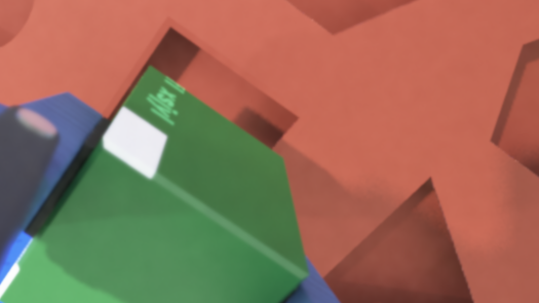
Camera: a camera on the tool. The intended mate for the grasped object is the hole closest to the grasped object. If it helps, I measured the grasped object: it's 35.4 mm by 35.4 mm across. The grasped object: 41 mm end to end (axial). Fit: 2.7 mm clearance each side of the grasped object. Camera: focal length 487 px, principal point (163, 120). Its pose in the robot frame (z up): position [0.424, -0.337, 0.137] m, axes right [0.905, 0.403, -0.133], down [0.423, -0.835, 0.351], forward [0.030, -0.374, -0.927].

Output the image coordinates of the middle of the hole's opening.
(189, 133)

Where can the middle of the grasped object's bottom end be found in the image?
(172, 169)

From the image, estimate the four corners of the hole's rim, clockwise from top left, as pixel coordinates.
(170, 27), (300, 118), (207, 225), (88, 146)

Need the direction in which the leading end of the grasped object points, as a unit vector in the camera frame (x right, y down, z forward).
[0.13, -0.35, 0.93]

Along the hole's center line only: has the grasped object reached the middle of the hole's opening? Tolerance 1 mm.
No

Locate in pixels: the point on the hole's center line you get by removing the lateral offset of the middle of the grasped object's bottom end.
(182, 167)

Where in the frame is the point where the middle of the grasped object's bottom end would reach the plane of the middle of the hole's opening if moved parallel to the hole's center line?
(181, 134)

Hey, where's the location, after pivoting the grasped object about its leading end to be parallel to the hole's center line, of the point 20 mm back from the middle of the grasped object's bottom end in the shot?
(160, 215)

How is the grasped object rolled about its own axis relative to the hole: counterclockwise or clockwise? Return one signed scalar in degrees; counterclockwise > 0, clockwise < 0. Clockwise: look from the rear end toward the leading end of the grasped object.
0

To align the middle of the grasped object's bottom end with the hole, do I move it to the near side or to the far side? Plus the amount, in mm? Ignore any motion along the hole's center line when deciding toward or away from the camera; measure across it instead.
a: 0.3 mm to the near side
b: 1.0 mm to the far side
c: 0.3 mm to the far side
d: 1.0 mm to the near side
d

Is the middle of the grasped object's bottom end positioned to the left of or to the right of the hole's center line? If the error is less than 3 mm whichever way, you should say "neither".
neither

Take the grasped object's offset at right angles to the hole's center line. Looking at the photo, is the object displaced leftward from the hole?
Yes

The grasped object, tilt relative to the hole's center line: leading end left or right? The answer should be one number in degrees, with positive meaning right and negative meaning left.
0

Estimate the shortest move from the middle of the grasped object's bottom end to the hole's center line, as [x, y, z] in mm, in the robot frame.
[1.9, 1.4, 0.0]

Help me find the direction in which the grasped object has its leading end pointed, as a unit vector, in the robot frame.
[0.00, 0.00, -1.00]

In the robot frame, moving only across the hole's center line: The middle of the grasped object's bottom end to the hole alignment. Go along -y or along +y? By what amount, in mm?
1.4 mm +y
